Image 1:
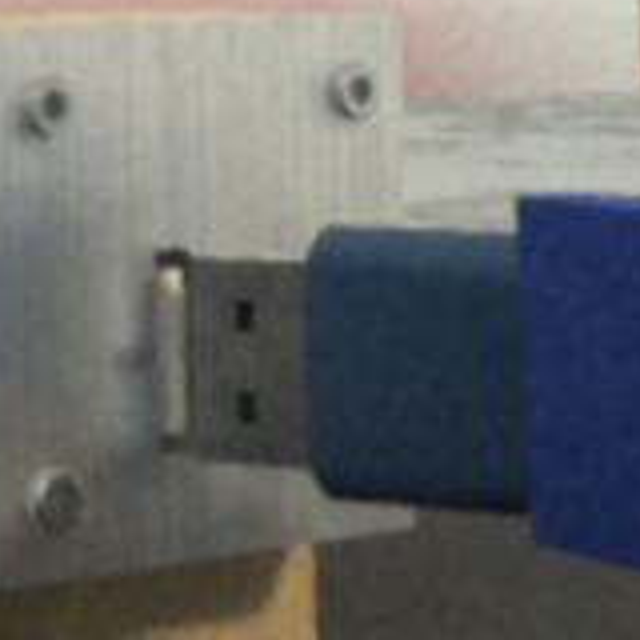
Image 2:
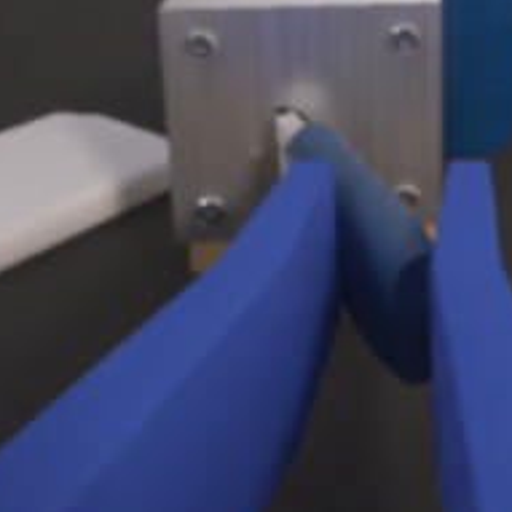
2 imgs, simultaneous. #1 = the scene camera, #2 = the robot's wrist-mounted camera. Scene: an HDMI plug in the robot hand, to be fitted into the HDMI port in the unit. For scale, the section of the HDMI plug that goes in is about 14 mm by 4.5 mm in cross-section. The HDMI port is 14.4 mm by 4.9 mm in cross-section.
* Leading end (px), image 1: x=203, y=354
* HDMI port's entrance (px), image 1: x=183, y=352
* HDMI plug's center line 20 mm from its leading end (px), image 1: x=479, y=371
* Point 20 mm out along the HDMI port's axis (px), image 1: x=394, y=377
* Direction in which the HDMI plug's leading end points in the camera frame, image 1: [-0.84, 0.05, 0.54]
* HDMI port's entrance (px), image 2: x=293, y=150
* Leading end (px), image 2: x=293, y=156
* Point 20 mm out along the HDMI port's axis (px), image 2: x=282, y=217
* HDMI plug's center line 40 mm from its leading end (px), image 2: x=402, y=295
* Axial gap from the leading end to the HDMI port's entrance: 2 mm
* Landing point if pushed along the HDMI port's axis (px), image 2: x=294, y=150
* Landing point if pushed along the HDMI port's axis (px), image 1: x=185, y=351
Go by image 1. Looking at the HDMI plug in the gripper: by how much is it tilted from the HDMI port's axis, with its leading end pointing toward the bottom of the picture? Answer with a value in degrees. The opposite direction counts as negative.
2.8
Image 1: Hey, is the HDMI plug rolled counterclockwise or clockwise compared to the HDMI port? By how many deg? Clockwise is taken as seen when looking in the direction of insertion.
Counterclockwise, 1.2 degrees
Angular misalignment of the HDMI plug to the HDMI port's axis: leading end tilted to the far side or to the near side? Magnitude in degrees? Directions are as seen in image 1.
Near side, 21.4 degrees
